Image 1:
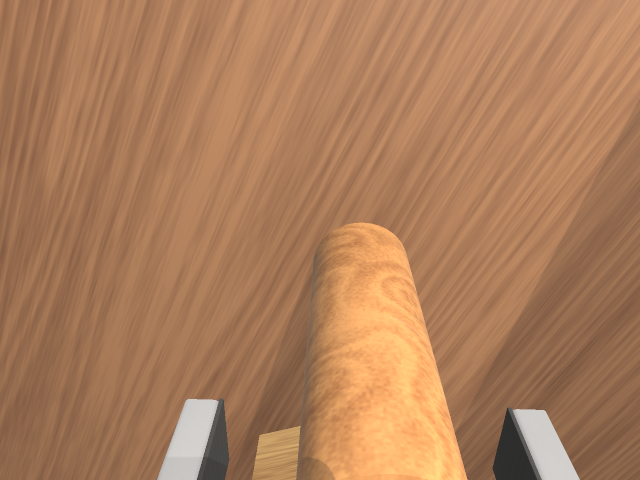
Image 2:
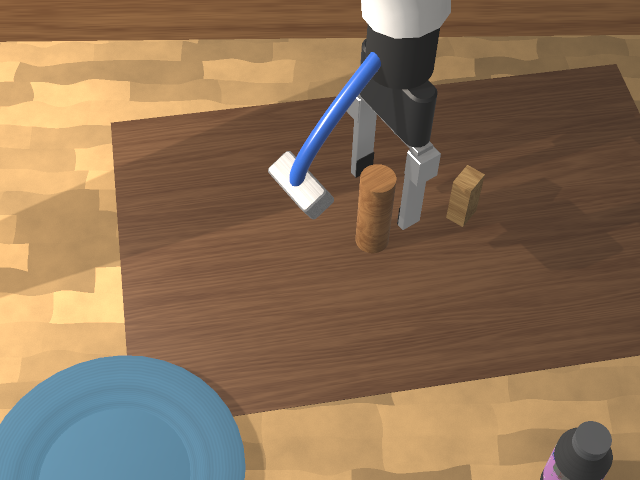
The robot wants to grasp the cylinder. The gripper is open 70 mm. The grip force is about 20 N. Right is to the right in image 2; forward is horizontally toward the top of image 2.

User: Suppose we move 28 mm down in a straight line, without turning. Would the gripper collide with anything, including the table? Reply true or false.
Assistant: false
